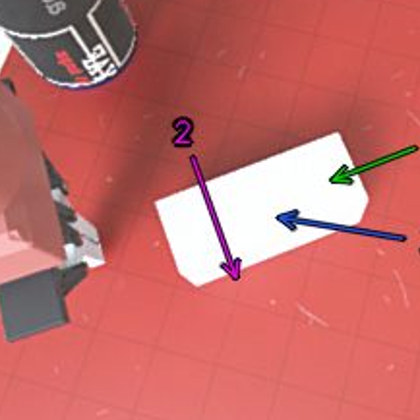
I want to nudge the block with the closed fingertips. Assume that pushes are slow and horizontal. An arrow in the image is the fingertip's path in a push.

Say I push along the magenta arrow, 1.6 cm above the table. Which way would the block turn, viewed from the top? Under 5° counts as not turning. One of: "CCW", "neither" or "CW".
CCW

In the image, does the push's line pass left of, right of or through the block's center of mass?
Left of it

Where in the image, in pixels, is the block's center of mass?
(264, 212)

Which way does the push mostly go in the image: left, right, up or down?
down

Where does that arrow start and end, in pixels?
From (192, 157) to (235, 277)
